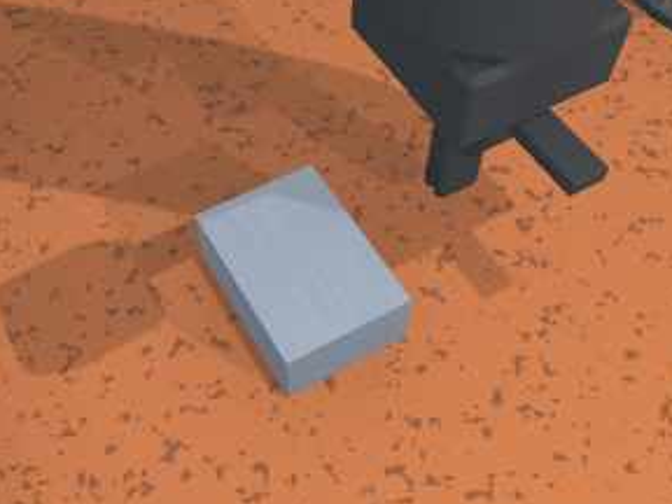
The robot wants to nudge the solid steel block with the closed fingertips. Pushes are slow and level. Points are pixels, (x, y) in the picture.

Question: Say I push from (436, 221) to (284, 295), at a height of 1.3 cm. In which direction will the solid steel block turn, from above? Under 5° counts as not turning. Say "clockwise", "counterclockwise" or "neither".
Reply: clockwise
